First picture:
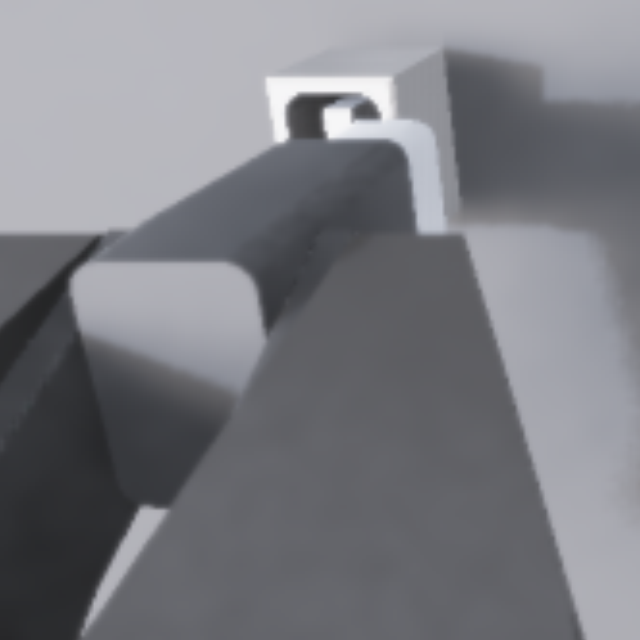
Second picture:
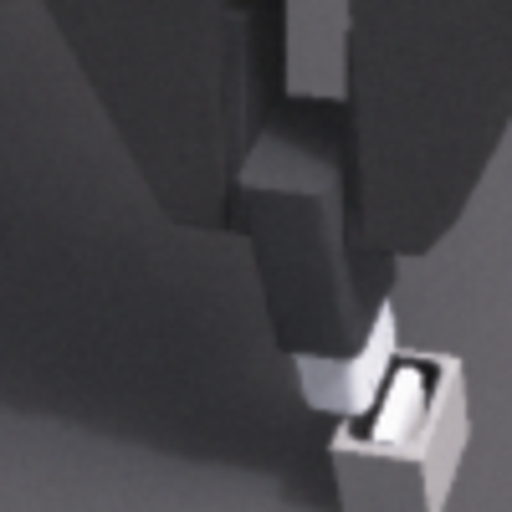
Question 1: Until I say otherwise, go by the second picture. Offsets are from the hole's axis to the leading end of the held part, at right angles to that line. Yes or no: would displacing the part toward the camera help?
Yes

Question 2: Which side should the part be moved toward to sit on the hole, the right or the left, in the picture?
right
